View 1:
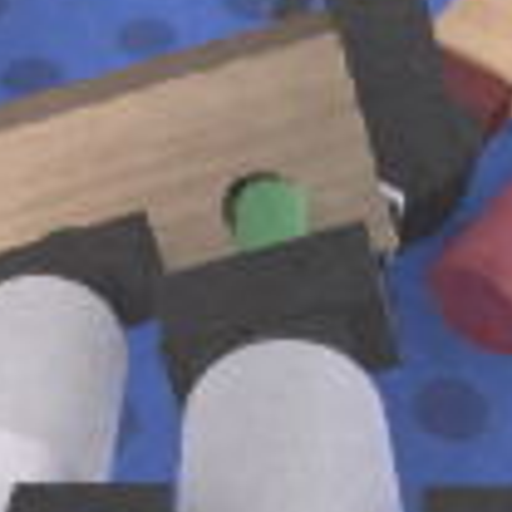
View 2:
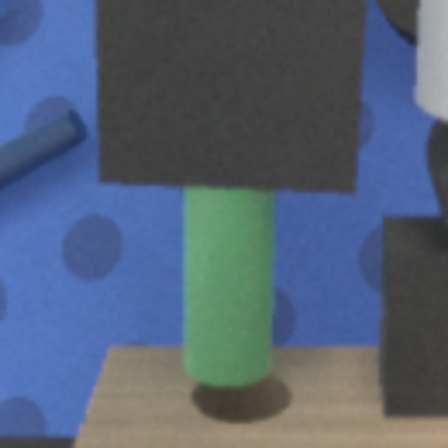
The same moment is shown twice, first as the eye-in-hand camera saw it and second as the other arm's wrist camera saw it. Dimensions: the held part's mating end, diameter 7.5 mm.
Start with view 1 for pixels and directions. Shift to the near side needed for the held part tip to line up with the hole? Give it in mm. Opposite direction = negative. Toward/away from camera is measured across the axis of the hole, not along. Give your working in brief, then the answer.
View 1: tip at (270, 209), hole at (261, 209)
View 2: tip at (227, 368), hole at (242, 394)
Let g be the gap along the axis, d the offset away from view 1's camera, and s the offset to the right in view 1
s ≈ 1.1 mm
In view 1 it looks 0.1 mm out along the axis: 0.29 g + 0.96 d - 0.01 s = 0.1
In view 2 it looks 2.3 mm out along the axis: 0.84 g + 0.52 d + 0.14 s = 2.3
Solving: g = 3.1 mm, d = -0.8 mm
Final answer: -0.8
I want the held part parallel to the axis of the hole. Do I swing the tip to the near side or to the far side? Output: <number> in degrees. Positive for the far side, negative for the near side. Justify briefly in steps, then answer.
If it were straight, the held part would be seen about 17° from end-on
It's seen about 24° from end-on
Its back end leans 24 - 17 = 7° to the far side, so its tip points to the near side
Final answer: 7
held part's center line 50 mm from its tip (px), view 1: (286, 472)
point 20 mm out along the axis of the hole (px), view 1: (266, 268)
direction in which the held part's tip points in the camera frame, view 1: [0.02, -0.39, 0.92]
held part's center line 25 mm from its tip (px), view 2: (233, 80)
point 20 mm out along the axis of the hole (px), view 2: (235, 183)
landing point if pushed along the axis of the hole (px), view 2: (229, 397)
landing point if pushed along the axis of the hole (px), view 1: (269, 201)
